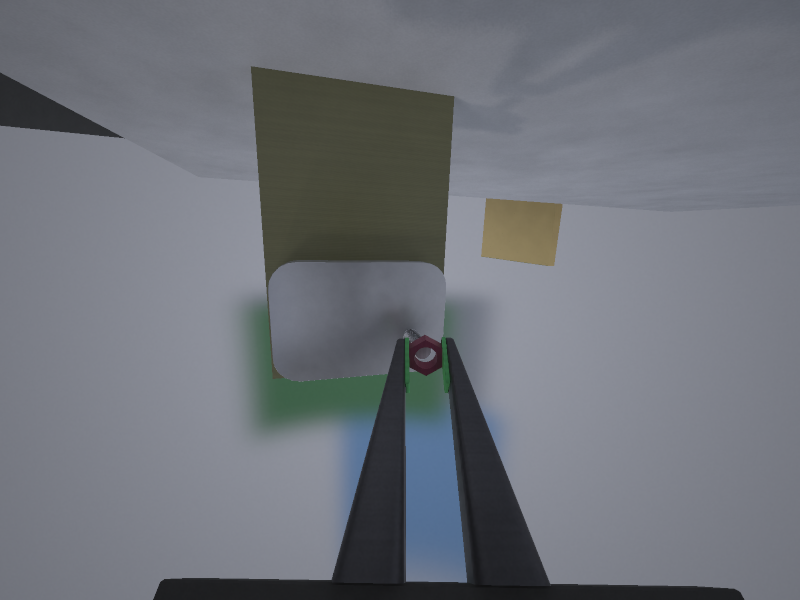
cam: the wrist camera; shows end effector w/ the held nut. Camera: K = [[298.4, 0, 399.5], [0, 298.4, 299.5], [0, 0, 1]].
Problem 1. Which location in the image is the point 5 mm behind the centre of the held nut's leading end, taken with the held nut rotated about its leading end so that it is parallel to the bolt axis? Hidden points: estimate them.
(429, 356)
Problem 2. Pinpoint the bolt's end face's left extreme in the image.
(414, 352)
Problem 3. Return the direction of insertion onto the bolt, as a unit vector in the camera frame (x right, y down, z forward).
[-0.24, -0.22, 0.95]
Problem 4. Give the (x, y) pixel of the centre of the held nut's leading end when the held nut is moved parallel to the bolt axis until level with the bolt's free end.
(422, 349)
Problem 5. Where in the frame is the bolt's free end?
(423, 351)
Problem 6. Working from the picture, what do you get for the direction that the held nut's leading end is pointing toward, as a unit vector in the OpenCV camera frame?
[0.03, -0.20, 0.98]
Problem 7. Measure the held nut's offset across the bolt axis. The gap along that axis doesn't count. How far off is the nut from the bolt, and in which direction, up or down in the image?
1.0 mm up
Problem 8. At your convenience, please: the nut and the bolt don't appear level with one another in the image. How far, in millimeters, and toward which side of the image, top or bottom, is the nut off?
Toward the top, 1.0 mm
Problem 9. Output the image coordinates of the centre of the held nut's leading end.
(425, 351)
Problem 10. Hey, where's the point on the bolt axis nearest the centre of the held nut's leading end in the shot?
(425, 353)
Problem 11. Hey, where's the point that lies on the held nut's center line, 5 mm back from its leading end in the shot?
(425, 356)
